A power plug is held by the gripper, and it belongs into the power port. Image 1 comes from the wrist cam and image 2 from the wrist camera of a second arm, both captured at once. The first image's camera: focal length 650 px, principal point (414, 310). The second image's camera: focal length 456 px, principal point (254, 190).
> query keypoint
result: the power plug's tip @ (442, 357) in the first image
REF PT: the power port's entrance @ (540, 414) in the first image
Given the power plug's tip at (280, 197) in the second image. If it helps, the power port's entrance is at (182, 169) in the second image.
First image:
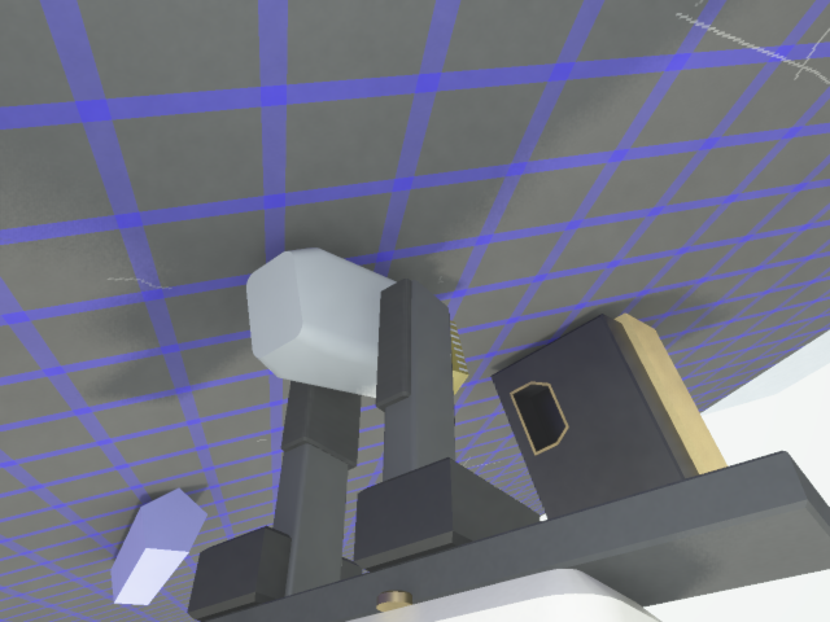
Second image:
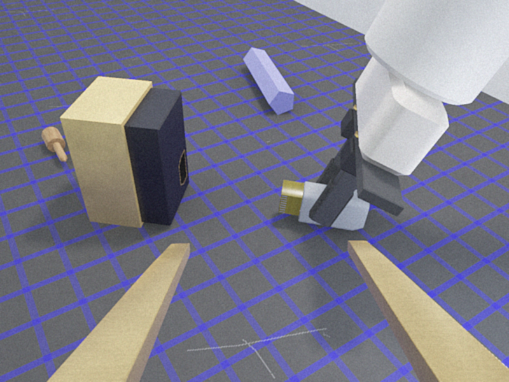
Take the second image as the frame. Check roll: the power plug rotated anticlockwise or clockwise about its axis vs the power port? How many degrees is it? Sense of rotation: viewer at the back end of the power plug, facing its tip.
5° clockwise
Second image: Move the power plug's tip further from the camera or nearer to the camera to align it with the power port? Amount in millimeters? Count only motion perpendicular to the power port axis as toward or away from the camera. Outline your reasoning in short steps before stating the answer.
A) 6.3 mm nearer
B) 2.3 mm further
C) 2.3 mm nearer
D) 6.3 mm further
The second image: tip at (280, 197), power port at (182, 169)
The first image: tip at (442, 357), power port at (540, 414)
Let g be the gap along the axis, d the offset away from the second image's camera, and s the offset downward in the second image
s ≈ 10.6 mm
In the second image it looks 62.2 mm out along the axis: 0.97 g + 0.26 d = 62.2
In the first image it looks 24.5 mm out along the axis: 0.43 g + 0.9 d - 0.12 s = 24.5
Solving: g = 64.7 mm, d = -2.3 mm
Answer: B
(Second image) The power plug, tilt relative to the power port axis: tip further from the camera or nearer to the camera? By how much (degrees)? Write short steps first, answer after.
If it were straight, the power plug would be seen about 87° from end-on
It's seen about 90° from end-on
Its back end leans 90 - 87 = 3° further from the camera, so its tip points nearer to the camera
Answer: 3° nearer
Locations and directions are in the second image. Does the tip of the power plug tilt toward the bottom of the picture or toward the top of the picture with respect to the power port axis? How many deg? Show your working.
Tip at (280, 197)
50 mm back along its center line: (360, 211)
If it were straight, that would be at (361, 207)
The difference has a component of 3.8 px toward the bottom of the picture
At about 1.62 px/mm, that's 3.8 / 1.62 = 2.3 mm
Its back end leans asin(2.3 / 50) = 3° that way, so its tip points toward the top of the picture
Answer: 3° up
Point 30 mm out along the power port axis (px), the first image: (494, 408)
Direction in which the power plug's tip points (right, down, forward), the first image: [0.60, 0.24, 0.76]
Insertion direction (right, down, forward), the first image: [0.59, 0.19, 0.79]
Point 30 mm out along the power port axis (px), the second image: (228, 174)
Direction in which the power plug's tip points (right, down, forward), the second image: [-0.98, -0.16, 0.06]
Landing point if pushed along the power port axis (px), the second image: (179, 185)
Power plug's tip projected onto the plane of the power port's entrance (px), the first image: (554, 383)
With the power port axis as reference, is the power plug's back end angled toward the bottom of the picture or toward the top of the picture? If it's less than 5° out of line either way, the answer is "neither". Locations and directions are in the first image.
neither
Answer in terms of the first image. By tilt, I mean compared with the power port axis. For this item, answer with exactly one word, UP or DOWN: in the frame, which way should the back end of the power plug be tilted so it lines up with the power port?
DOWN
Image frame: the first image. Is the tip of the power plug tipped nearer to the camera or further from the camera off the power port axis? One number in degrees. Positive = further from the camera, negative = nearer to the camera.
-2
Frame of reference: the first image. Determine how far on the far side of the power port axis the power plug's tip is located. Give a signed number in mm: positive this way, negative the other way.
-3.2
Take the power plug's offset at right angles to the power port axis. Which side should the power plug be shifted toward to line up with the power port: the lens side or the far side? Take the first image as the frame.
the far side
